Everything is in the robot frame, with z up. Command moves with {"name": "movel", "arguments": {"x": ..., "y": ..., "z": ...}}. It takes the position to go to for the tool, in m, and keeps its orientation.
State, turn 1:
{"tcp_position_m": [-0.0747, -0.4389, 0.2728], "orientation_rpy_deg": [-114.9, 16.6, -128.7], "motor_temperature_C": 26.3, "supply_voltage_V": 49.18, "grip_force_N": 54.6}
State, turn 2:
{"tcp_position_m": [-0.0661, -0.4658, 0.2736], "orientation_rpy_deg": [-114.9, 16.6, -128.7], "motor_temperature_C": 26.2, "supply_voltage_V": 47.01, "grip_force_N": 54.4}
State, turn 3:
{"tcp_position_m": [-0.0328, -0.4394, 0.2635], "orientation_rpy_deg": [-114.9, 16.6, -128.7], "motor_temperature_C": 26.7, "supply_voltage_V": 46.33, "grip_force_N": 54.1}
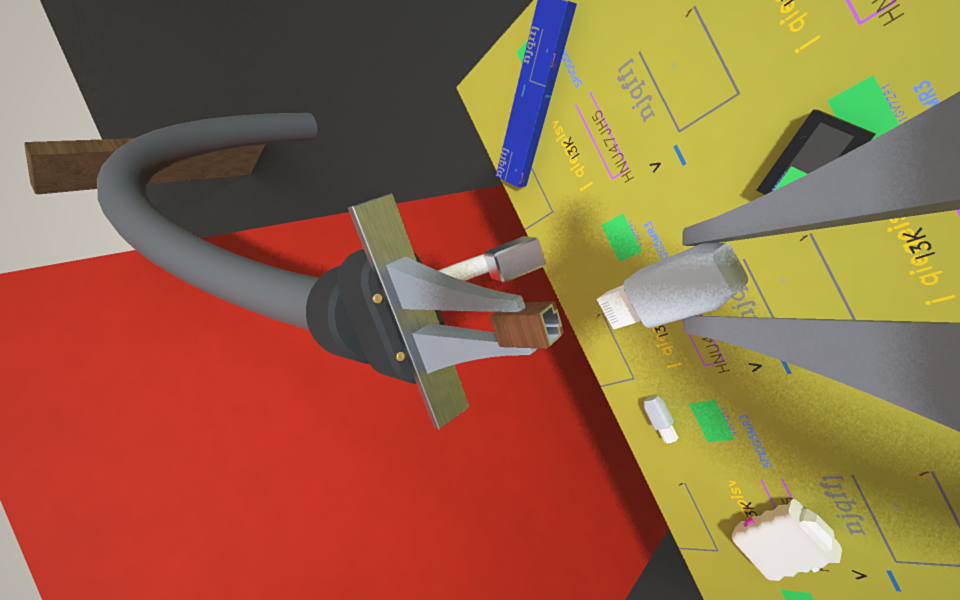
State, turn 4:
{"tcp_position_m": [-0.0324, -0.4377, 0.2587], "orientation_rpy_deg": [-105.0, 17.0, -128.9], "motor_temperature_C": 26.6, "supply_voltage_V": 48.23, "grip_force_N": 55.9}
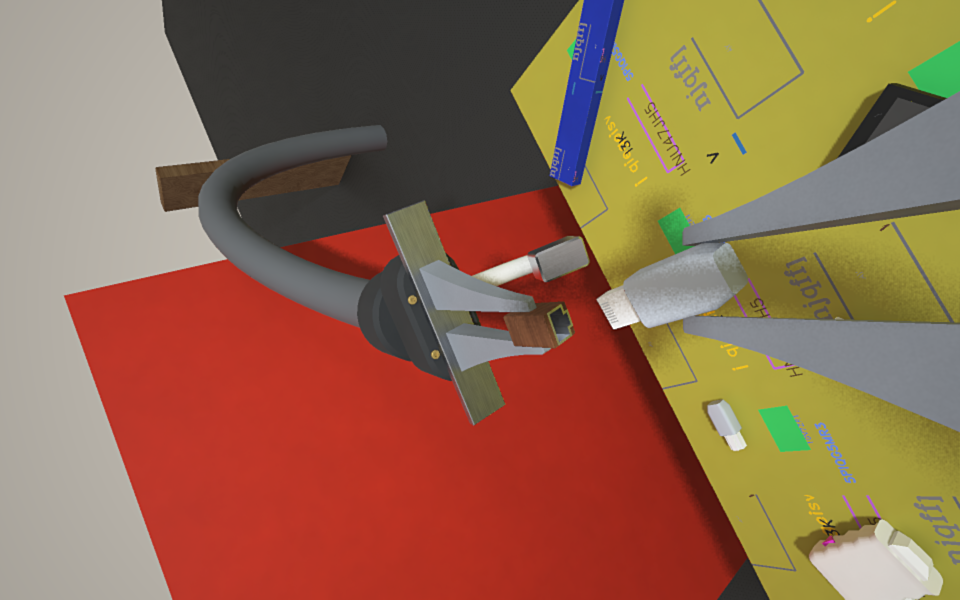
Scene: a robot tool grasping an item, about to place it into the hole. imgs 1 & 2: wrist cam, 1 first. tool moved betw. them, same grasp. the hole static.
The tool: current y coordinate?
-0.4377 m

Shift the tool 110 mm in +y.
{"name": "movel", "arguments": {"x": -0.0324, "y": -0.3277, "z": 0.2587}}

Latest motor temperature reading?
26.6 C

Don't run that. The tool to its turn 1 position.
{"name": "movel", "arguments": {"x": -0.0747, "y": -0.4389, "z": 0.2728}}
